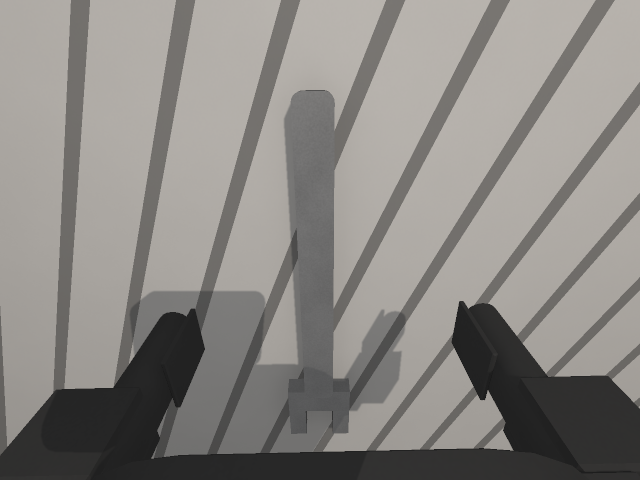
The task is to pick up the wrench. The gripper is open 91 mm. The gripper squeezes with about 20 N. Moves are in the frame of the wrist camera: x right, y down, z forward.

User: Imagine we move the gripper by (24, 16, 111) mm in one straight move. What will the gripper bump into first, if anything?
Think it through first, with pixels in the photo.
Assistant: Path of the gripper's tip: (327, 325) to (357, 306)
Height above the table: 45 mm to -48 mm
After 57 mm, a finger hits the table at (438, 297).
Answer: The table

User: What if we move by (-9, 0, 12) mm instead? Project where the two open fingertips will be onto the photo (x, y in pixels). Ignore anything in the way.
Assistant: (188, 320) and (418, 314)

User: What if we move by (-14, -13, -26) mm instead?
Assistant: (116, 307) and (442, 298)

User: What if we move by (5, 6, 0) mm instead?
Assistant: (213, 346) and (468, 339)
